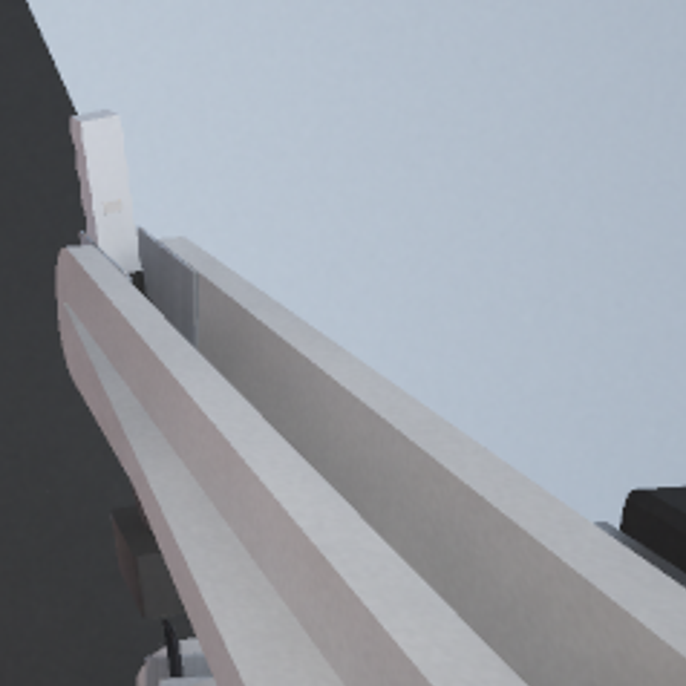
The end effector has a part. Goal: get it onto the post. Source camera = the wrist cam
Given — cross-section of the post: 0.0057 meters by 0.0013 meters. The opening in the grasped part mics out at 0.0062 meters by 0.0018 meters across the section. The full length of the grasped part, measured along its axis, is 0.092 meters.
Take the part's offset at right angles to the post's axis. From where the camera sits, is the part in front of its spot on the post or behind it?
behind

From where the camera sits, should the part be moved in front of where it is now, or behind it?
in front

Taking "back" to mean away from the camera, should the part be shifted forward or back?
forward
